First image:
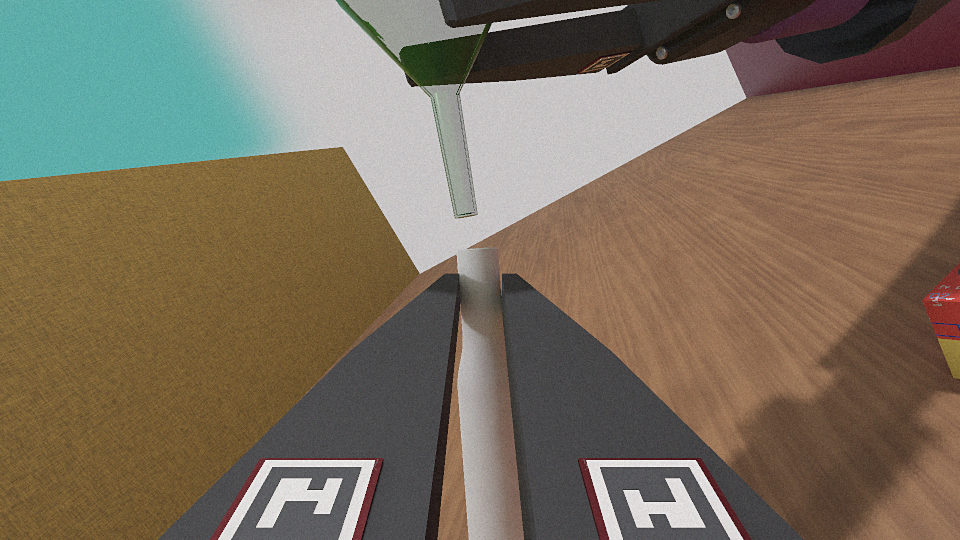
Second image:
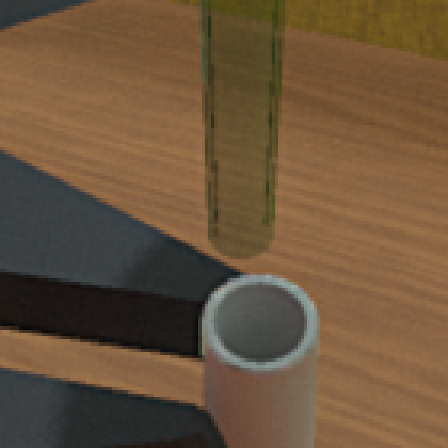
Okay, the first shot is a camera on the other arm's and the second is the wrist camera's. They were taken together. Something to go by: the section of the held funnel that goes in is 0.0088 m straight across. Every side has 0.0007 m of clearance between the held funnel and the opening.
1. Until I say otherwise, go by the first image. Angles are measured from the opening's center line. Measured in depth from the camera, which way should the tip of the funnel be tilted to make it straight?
Toward the camera
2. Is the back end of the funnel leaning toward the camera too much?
Yes
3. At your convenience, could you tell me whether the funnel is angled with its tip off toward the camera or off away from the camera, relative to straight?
Away
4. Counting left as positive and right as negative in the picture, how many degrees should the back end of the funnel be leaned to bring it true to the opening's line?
-6°
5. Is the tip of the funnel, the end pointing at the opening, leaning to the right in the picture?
Yes
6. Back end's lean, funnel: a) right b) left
b
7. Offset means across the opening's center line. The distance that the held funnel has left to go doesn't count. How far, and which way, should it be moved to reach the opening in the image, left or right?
2.5 mm right
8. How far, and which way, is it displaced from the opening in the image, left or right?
2.5 mm left
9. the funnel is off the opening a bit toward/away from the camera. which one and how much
toward, 3.3 mm
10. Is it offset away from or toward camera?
Toward
